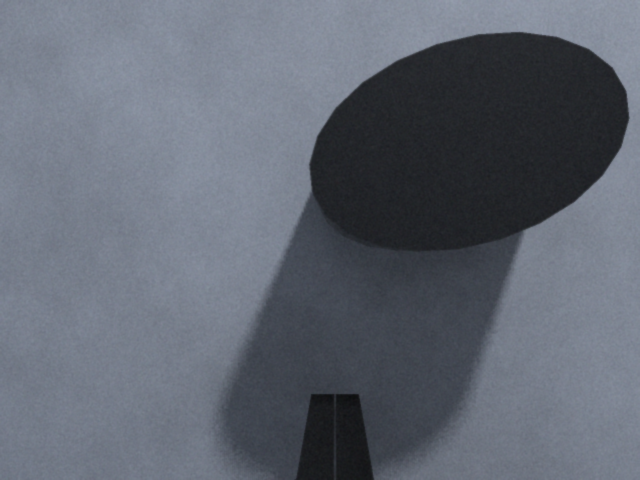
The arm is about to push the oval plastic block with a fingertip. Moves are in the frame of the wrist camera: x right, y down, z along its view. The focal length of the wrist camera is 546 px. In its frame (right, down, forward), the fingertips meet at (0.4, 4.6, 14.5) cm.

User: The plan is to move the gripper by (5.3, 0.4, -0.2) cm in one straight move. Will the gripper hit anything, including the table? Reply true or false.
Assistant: false
